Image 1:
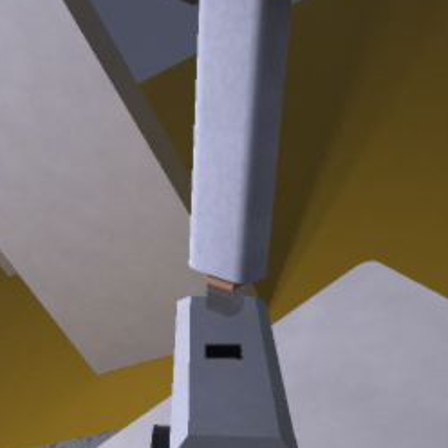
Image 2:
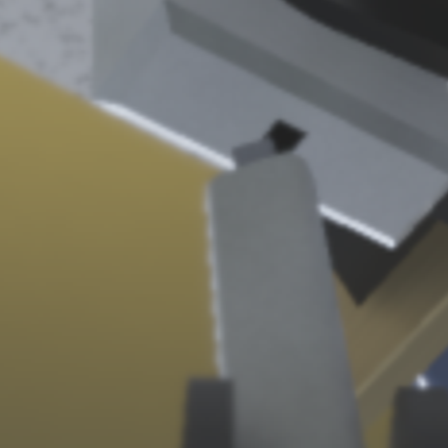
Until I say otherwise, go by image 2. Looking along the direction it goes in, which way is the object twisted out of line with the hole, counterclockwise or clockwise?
It's twisted 38° clockwise out of line.
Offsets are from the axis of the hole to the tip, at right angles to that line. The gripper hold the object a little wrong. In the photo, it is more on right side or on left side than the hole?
Left side
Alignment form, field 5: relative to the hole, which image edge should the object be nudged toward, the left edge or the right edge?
Right edge
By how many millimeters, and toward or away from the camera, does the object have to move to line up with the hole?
2 mm away from the camera.
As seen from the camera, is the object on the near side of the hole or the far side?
near
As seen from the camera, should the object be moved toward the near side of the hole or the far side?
far
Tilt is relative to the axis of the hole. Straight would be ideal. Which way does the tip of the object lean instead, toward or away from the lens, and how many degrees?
Away from the lens, 2°
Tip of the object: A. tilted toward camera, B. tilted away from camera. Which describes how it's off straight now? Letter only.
B
